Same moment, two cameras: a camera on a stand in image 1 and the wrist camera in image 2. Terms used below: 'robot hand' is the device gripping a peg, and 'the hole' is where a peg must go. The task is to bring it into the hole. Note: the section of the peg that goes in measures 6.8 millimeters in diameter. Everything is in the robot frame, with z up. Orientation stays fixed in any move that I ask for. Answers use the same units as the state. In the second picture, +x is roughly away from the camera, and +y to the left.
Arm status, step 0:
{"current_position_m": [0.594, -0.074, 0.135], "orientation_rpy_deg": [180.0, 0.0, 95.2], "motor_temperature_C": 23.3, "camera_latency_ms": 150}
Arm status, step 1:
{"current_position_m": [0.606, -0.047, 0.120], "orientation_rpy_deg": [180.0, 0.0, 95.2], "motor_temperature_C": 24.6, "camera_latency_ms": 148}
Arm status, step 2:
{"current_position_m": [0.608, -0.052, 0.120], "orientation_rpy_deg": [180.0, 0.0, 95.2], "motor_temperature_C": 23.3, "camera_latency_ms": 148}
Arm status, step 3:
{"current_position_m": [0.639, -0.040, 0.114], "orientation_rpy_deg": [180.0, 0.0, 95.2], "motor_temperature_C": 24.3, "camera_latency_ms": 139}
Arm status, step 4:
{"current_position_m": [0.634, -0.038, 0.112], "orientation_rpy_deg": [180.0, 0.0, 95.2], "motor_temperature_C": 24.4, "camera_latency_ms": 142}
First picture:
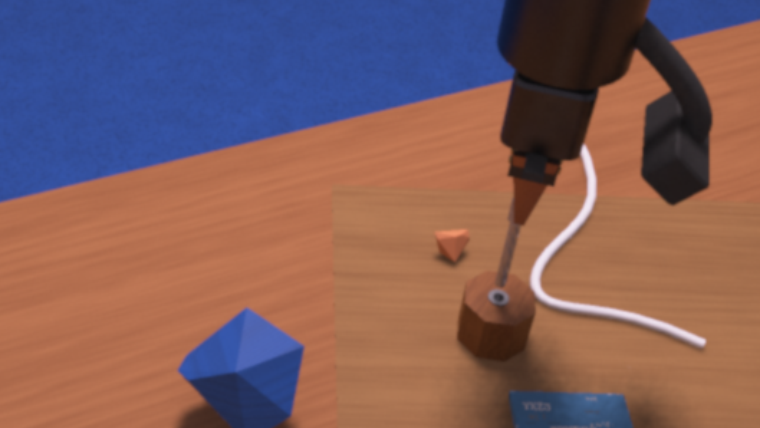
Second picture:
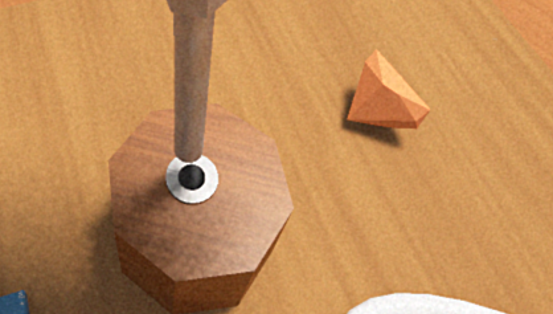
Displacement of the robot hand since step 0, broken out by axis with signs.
[0.040, 0.036, -0.023]
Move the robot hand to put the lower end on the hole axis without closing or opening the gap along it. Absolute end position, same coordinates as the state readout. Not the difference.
[0.633, -0.039, 0.112]
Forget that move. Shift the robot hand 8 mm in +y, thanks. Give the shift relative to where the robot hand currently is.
[0.000, 0.008, 0.000]
